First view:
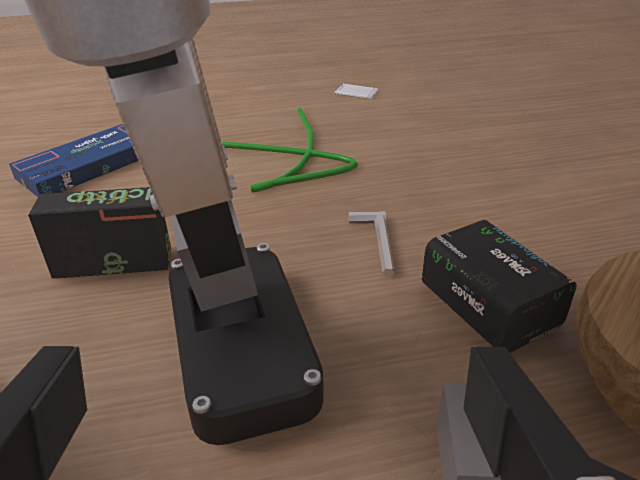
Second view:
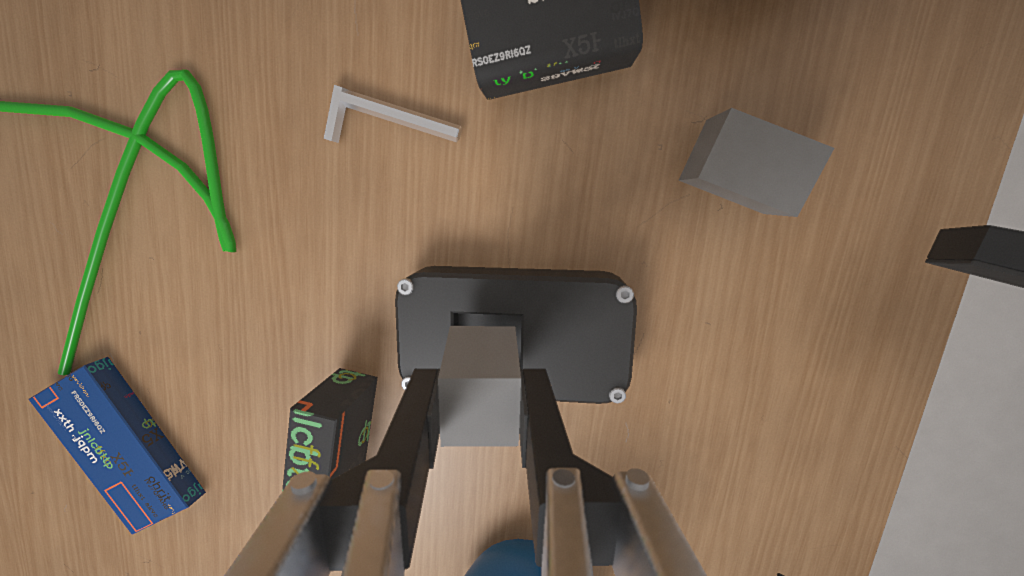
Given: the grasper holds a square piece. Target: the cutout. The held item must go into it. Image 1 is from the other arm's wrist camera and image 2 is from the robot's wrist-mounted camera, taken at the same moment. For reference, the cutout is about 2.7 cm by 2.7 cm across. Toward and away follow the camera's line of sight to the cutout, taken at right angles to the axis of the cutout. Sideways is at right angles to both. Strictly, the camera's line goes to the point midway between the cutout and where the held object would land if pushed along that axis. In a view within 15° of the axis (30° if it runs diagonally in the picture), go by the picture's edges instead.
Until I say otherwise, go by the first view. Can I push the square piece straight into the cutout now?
Not yet. Swing the square piece's rear end 6.8° right and 8.2° away from the camera, pivoting on its tip. Then push it straight in.
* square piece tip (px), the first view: (224, 282)
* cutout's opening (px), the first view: (225, 301)
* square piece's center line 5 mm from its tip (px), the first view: (222, 274)
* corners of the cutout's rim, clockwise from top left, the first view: (190, 288), (249, 276), (262, 315), (197, 329)
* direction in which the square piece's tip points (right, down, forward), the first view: [0.10, 0.70, 0.71]
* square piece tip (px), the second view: (482, 355)
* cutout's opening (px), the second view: (486, 347)
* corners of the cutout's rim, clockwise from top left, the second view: (452, 313), (521, 316), (519, 381), (453, 377)
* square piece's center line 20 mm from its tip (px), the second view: (481, 384)
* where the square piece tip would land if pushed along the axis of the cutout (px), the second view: (486, 345)
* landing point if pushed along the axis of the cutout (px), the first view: (227, 301)
